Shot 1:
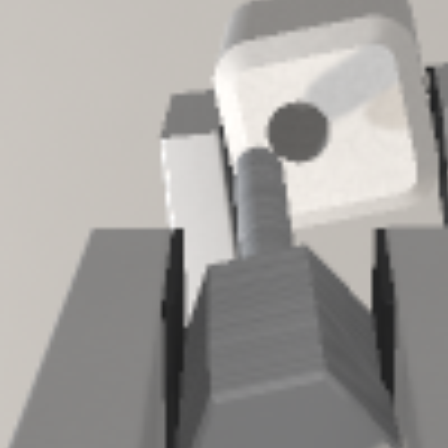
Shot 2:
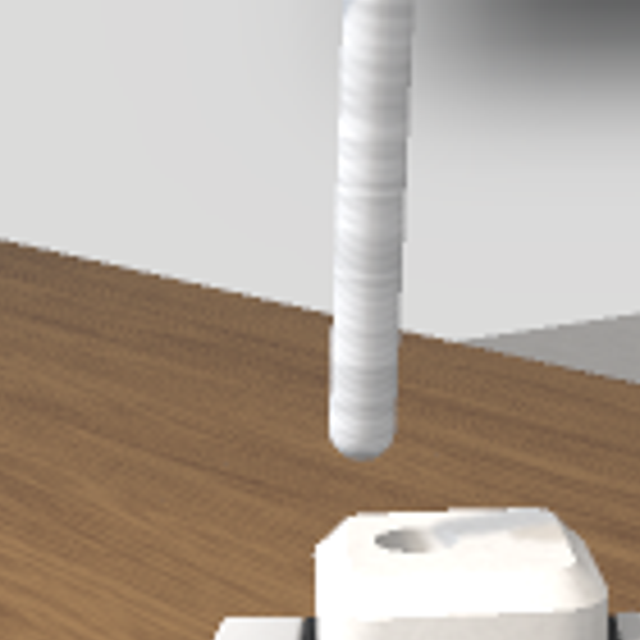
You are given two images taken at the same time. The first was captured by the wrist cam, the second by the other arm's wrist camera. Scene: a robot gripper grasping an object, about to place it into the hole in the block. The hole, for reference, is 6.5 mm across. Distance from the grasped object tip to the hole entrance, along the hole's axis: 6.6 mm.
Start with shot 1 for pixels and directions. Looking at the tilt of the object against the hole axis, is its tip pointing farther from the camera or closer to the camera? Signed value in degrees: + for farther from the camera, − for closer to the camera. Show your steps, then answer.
If it were straight, the object would be seen about 17° from end-on
It's seen about 18° from end-on
Its tail end leans 18 - 17 = 1° farther from the camera, so its tip points closer to the camera
So: -1

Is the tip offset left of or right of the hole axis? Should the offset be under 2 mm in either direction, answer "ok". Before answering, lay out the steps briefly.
Tip at (258, 163), hole at (298, 132)
Gap along the axis ≈ 6.6 mm
Pushed straight in, it lands at (260, 144)
Its miss has a component of 36.4 px left
Scale that way ≈ 9.73 px/mm
Offset = 36.4 / 9.73 = 3.7 mm
So: left

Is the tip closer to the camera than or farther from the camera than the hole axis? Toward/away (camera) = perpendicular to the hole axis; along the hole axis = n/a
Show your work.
Shot 1: tip at (258, 163), hole at (298, 132)
Shot 2: tip at (361, 458), hole at (417, 539)
Let g be the gap along the axis, d the offset away from shot 1's camera, and s the offset to the right in shot 1
s ≈ -3.7 mm
In shot 1 it looks 3.4 mm out along the axis: 0.28 g + 0.96 d + 0.03 s = 3.4
In shot 2 it looks 6.1 mm out along the axis: 0.96 g - 0.28 d - 0.07 s = 6.1
Solving: g = 6.6 mm, d = 1.7 mm
So: farther

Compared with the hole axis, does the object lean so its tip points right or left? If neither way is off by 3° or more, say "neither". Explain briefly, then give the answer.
Tip at (258, 163)
50 mm back along its center line: (278, 366)
If it were straight, that would be at (232, 356)
The difference has a component of 47.0 px right
At about 13.19 px/mm, that's 47.0 / 13.19 = 3.6 mm
Its tail end leans asin(3.6 / 50) = 4° that way, so its tip points left
So: left

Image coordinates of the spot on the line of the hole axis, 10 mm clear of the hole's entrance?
(296, 160)

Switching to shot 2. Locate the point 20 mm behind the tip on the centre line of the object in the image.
(371, 187)

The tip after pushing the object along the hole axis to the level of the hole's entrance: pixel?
(363, 544)
